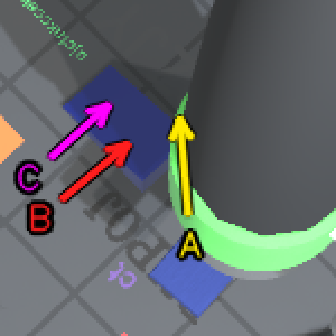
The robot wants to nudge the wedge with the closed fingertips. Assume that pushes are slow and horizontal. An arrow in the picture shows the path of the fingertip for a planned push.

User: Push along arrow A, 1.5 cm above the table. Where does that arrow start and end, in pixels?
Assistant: From [187, 213] to [180, 119]

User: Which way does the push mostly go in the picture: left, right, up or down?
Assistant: up

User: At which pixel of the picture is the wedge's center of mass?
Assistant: [136, 135]

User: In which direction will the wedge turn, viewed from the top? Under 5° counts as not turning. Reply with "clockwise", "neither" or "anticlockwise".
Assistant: anticlockwise
